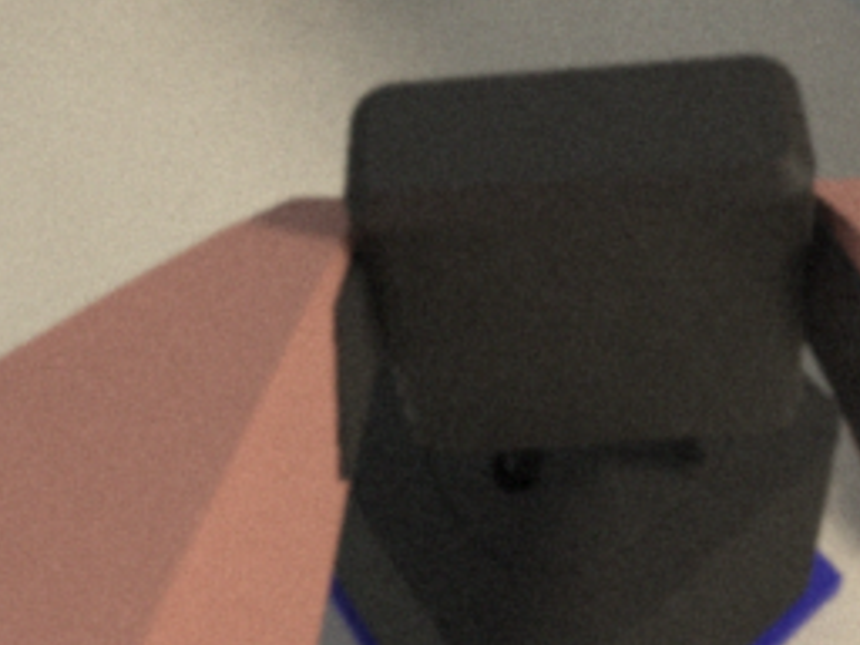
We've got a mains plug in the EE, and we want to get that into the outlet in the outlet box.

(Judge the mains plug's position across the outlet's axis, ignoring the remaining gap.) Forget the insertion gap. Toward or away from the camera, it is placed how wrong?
Too much toward the camera
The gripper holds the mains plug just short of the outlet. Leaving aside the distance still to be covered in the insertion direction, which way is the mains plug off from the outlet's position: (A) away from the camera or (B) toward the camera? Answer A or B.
B
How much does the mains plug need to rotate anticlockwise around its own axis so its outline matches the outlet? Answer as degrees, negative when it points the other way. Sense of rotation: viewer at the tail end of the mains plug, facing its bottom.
36
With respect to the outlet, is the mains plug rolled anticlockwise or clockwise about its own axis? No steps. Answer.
Clockwise
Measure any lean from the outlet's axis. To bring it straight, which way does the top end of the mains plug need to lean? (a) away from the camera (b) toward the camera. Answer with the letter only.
a
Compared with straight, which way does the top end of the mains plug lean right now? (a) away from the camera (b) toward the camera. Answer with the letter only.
b
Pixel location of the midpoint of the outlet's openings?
(580, 417)
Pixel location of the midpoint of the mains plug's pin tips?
(610, 454)
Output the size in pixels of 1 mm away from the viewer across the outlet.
8.4
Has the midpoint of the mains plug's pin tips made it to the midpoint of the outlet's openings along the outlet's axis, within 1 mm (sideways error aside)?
Yes
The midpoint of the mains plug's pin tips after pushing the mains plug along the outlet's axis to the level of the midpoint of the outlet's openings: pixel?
(610, 458)
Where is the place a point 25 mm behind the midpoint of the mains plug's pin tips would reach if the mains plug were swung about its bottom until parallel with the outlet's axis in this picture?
(613, 324)
